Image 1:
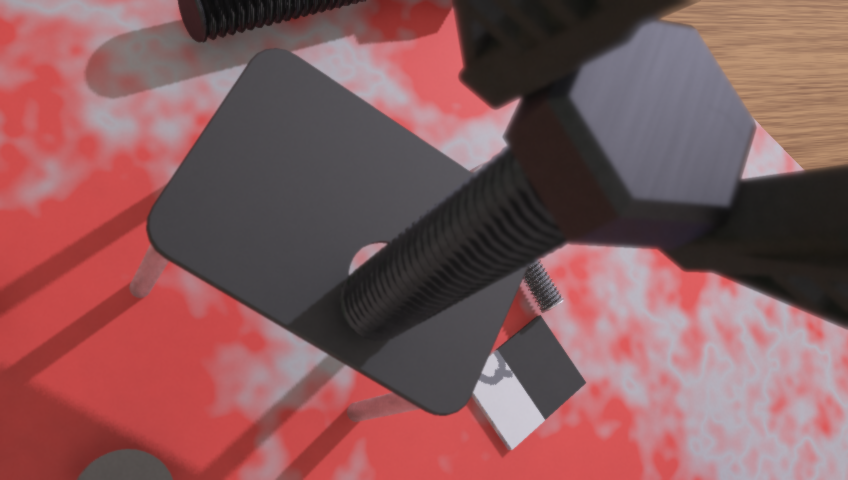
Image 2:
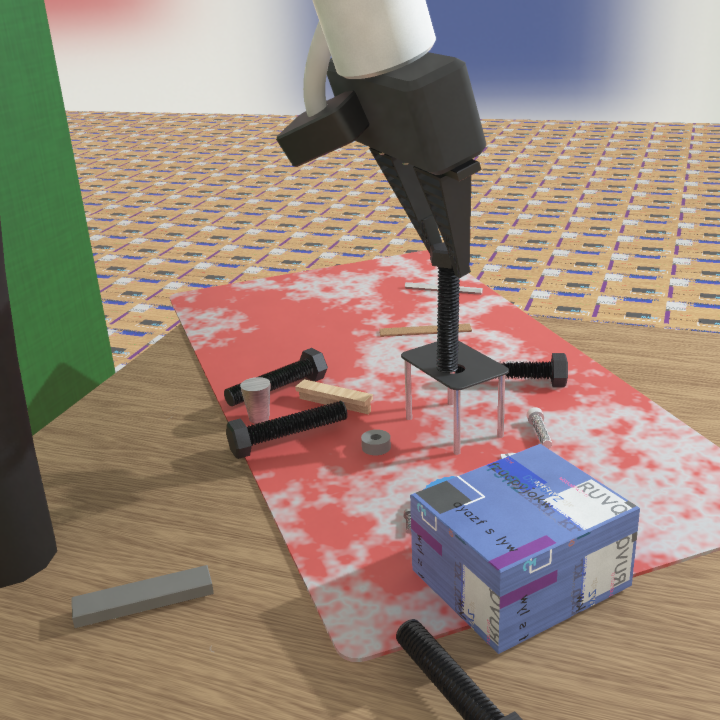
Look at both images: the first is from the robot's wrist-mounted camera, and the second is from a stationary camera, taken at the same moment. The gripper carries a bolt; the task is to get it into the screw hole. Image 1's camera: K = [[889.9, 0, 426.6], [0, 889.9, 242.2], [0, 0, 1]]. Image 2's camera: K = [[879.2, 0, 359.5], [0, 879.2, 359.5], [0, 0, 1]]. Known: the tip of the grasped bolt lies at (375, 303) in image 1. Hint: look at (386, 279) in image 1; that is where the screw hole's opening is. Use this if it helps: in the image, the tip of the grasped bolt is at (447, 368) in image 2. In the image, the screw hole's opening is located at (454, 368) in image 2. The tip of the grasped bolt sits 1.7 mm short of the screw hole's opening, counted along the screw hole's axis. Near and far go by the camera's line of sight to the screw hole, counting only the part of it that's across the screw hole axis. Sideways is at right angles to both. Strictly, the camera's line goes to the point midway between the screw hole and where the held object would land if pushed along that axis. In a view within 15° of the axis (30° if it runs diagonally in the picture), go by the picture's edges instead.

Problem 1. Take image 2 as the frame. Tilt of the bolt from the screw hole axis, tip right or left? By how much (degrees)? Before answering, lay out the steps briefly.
Tip at (447, 368)
50 mm back along its center line: (448, 304)
If it were straight, that would be at (446, 305)
The difference has a component of 1.7 px right
At about 1.43 px/mm, that's 1.7 / 1.43 = 1.2 mm
Its rear end leans asin(1.2 / 50) = 1° that way, so its tip points left
Final answer: Left, 1 deg
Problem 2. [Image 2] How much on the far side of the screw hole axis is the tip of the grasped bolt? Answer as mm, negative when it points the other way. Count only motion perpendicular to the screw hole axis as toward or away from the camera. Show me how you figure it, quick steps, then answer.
Image 2: tip at (447, 368), screw hole at (454, 368)
Image 1: tip at (375, 303), screw hole at (386, 279)
Let g be the gap along the axis, d the offset away from image 2's camera, and s the offset to the right in image 2
s ≈ -5.1 mm
In image 2 it looks -0.1 mm out along the axis: 0.89 g + 0.45 d = -0.1
In image 1 it looks 3.0 mm across the axis (down is positive): -0.99 d + 0.11 s = 3.0
Solving: g = 1.7 mm, d = -3.6 mm
Final answer: -3.6
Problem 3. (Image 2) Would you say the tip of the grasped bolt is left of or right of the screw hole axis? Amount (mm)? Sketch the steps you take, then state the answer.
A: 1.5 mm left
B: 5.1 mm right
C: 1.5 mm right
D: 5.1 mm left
Tip at (447, 368), screw hole at (454, 368)
Gap along the axis ≈ 1.7 mm
Pushed straight in, it lands at (447, 370)
Its miss has a component of 7.0 px left
Scale that way ≈ 1.37 px/mm
Offset = 7.0 / 1.37 = 5.1 mm
Final answer: D
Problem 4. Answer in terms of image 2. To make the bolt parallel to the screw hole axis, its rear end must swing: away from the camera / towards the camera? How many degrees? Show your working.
If it were straight, the bolt would be seen about 63° from end-on
It's seen about 66° from end-on
Its rear end leans 66 - 63 = 3° away from the camera, so its tip points towards the camera
Final answer: Towards, 3 deg
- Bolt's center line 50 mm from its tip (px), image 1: (490, 226)
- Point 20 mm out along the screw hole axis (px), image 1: (425, 257)
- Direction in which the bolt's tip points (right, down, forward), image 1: [-0.40, 0.29, 0.87]
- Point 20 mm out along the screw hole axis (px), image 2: (454, 343)
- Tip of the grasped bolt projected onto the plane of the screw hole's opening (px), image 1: (372, 304)
